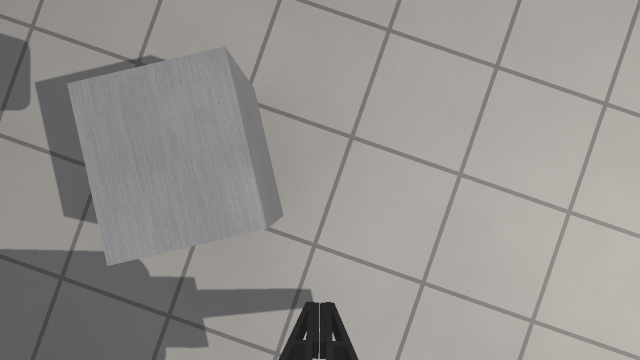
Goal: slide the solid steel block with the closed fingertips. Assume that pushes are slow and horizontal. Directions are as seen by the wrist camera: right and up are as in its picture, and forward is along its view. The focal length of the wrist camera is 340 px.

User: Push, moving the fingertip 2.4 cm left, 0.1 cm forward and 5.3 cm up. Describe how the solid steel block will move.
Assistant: It slides, and turns counterclockwise by about 20° (seen from above).

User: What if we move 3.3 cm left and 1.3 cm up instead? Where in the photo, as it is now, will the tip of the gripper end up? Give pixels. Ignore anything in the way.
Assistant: (231, 275)

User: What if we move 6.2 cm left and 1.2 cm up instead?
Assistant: (153, 278)

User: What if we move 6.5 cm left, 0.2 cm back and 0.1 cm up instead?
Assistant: (142, 310)

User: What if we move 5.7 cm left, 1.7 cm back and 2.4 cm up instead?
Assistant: (145, 257)
